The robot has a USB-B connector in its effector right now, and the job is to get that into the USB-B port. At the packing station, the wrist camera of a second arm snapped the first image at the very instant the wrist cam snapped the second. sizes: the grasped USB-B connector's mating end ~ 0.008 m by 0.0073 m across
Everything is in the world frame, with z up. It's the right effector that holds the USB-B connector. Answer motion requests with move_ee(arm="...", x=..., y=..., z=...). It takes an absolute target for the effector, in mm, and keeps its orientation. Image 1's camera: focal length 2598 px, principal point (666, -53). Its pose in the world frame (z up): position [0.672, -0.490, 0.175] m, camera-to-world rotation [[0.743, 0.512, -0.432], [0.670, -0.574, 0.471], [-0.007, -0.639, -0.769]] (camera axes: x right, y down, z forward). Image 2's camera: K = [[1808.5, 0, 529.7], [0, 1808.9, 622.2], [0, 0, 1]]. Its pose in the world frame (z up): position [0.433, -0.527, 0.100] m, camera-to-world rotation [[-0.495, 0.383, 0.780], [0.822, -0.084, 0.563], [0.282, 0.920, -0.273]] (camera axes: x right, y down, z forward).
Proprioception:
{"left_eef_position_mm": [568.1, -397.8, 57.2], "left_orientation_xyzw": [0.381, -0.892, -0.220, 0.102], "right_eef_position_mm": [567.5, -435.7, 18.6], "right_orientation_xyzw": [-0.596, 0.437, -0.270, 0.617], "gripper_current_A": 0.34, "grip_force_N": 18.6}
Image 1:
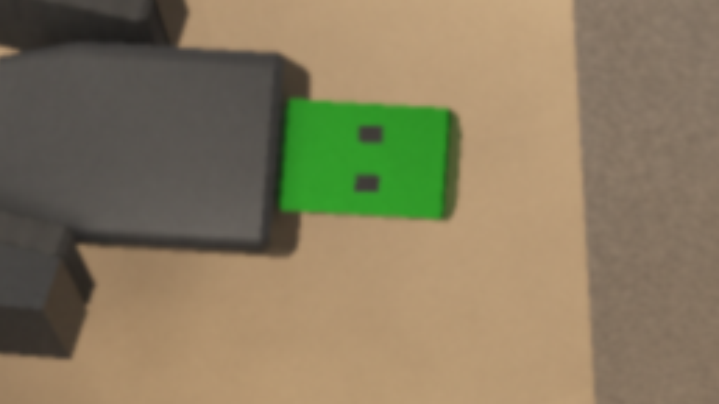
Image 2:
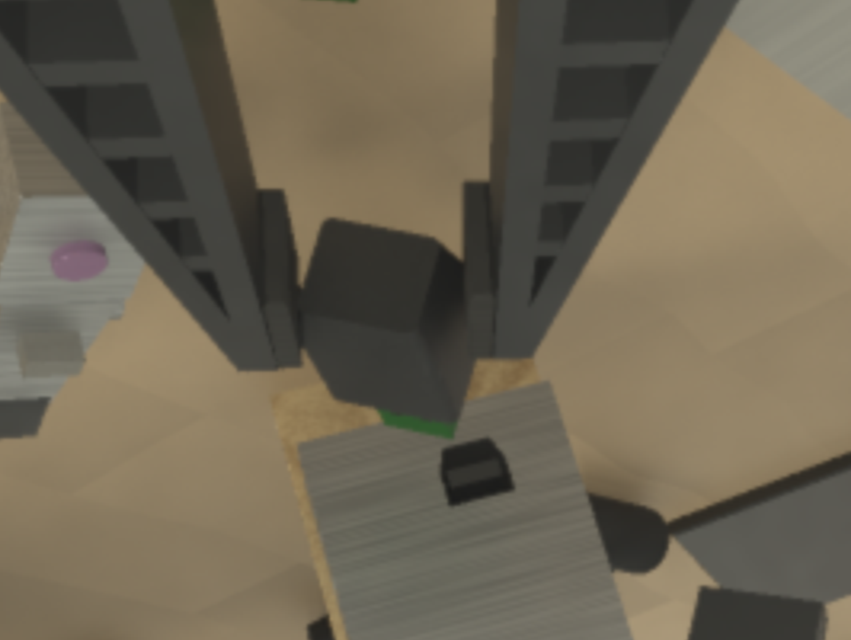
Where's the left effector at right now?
[568.1, -397.8, 57.2]

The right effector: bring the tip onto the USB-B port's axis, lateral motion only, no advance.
move_ee(arm="right", x=565.3, y=-431.7, z=22.2)

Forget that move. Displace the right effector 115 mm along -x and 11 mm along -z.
move_ee(arm="right", x=452.5, y=-435.7, z=7.6)
